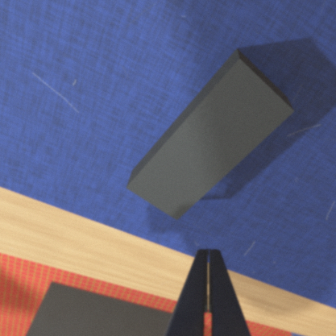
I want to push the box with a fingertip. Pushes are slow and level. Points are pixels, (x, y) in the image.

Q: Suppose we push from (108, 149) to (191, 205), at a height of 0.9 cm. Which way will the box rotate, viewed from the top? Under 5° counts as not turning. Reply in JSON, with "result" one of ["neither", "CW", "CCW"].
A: {"result": "CCW"}
